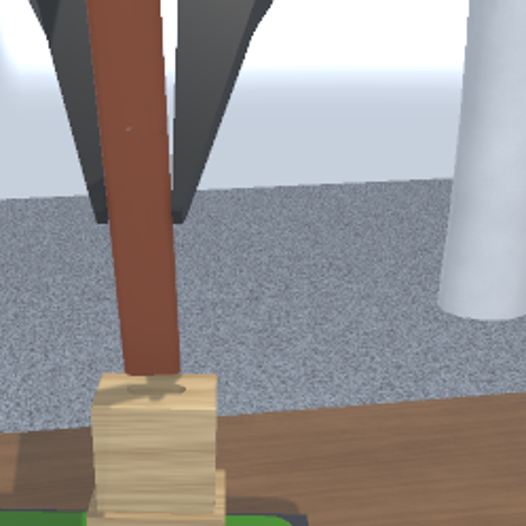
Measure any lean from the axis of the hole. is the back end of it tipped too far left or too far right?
left
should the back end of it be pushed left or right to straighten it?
right
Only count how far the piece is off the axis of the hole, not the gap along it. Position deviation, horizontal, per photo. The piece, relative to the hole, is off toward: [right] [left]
Left
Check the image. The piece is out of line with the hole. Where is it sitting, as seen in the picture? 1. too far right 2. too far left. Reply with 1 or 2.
2
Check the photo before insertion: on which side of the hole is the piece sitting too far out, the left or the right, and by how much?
The left, 1 mm
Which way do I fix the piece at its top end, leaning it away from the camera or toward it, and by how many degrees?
Away from the camera, 9°
